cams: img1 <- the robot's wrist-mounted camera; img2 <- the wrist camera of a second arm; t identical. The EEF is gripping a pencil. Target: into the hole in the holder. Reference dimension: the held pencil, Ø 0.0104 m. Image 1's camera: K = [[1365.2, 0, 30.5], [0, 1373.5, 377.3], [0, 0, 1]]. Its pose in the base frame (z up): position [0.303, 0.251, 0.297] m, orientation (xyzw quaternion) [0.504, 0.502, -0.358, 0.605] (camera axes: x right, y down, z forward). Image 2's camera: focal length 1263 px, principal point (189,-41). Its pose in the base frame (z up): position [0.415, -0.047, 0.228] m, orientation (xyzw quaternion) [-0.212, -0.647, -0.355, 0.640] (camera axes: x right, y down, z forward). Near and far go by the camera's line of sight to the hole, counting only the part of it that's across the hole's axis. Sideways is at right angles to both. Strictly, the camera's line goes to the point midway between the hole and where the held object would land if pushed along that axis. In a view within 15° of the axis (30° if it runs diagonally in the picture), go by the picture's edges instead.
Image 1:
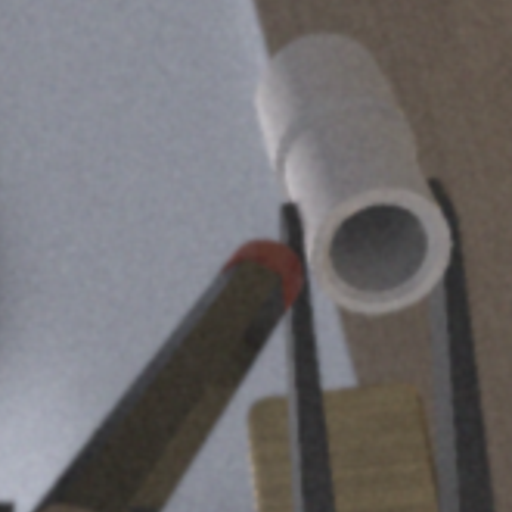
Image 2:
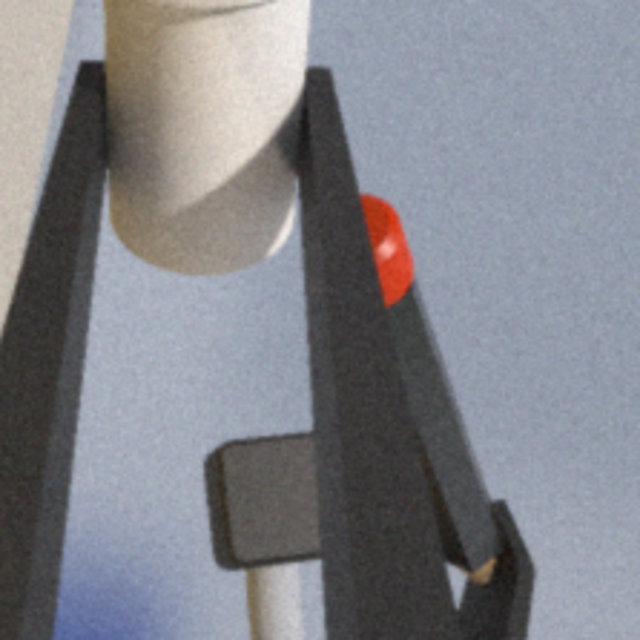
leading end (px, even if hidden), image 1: (266,272)
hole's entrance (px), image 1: (380,252)
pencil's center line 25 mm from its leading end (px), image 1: (218,340)
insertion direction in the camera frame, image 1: [0.04, -0.52, 0.85]
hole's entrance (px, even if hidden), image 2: (201,208)
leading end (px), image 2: (350,227)
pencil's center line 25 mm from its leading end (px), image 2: (397,351)
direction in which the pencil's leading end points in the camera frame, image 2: [-0.30, -0.72, -0.62]
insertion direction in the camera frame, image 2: [0.02, -0.85, -0.52]
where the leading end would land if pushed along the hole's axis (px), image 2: (353,201)
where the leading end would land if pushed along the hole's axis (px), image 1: (263,259)
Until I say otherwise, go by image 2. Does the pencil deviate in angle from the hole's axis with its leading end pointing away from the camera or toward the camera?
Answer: toward
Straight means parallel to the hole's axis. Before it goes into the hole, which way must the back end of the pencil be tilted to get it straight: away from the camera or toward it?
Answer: The back end must be tilted 11° toward the camera.
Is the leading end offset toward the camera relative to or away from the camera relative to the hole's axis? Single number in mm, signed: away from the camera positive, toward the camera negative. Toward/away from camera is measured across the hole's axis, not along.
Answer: 3
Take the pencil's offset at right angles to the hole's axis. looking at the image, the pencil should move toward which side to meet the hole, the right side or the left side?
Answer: the left side
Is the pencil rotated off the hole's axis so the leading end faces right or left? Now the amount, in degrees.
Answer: 17° left
